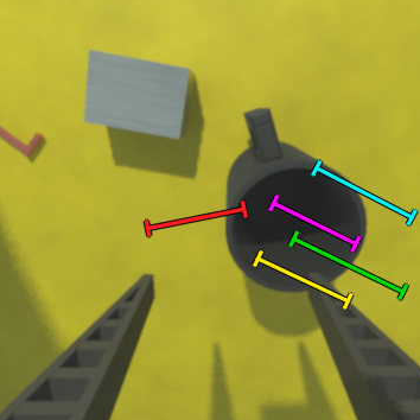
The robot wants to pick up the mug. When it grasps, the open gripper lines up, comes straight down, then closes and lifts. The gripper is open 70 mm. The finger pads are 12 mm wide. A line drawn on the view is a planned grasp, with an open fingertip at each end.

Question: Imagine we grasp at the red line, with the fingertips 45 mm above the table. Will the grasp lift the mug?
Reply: Yes.
